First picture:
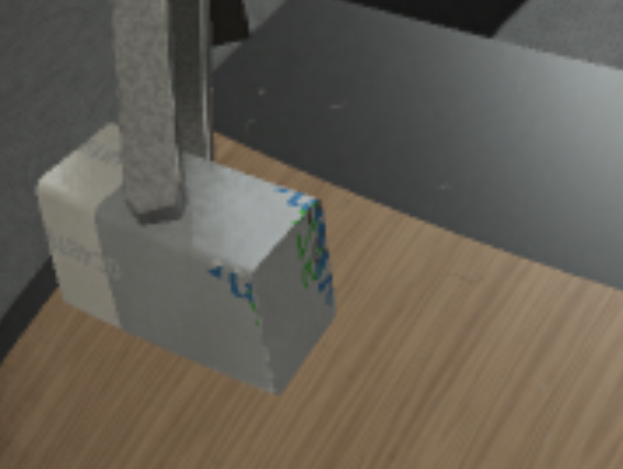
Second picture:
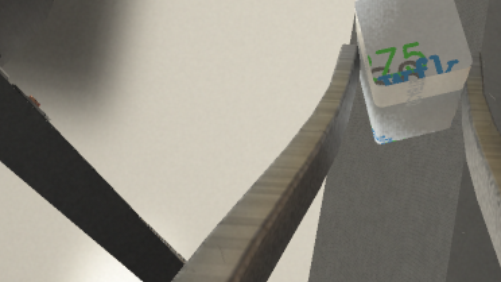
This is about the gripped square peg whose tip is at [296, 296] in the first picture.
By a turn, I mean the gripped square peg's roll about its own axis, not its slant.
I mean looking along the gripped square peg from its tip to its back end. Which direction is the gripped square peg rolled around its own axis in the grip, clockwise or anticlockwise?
Clockwise
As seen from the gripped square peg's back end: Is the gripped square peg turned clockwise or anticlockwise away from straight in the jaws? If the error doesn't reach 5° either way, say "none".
Anticlockwise
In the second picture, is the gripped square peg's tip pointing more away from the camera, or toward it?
Away
